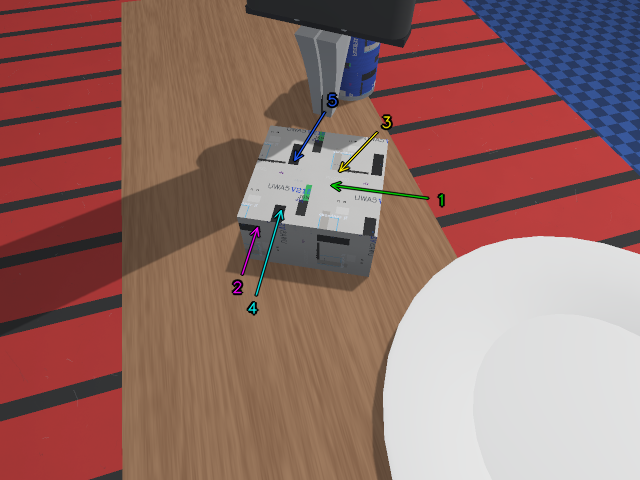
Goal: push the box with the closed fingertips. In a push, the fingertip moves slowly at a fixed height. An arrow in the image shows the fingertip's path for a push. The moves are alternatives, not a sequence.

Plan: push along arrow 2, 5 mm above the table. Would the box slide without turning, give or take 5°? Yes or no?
No

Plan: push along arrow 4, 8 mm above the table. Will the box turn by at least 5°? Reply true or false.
true
